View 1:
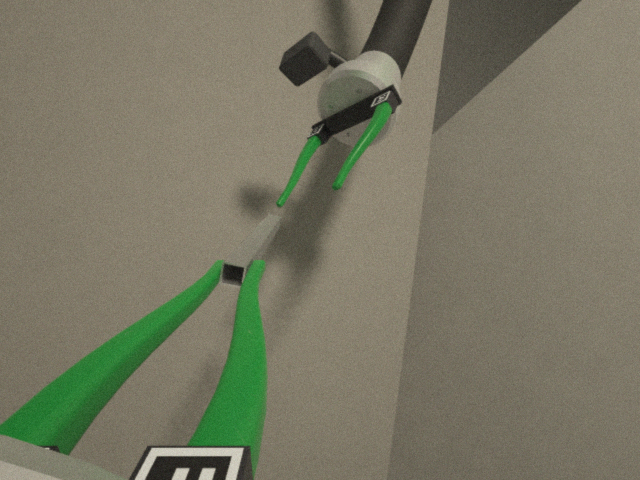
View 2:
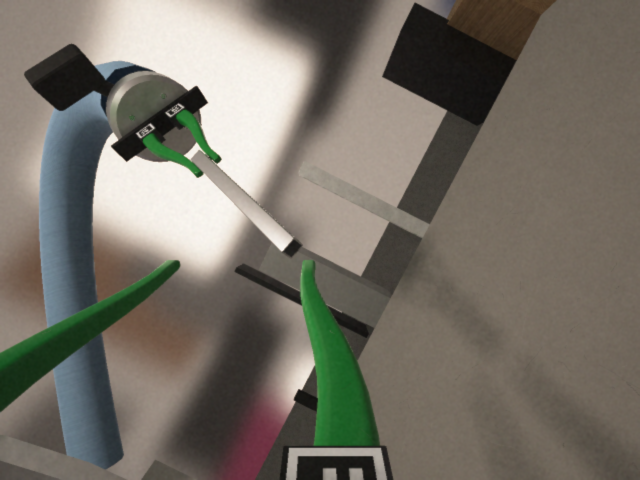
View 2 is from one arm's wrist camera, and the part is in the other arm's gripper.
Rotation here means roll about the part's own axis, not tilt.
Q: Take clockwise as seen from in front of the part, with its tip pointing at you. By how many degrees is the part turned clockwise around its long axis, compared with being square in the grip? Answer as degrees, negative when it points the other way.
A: -11.9
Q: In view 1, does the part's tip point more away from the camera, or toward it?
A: away
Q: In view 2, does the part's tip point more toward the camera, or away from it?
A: toward
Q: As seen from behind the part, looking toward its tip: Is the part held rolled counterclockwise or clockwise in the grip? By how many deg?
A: 11.9 degrees clockwise
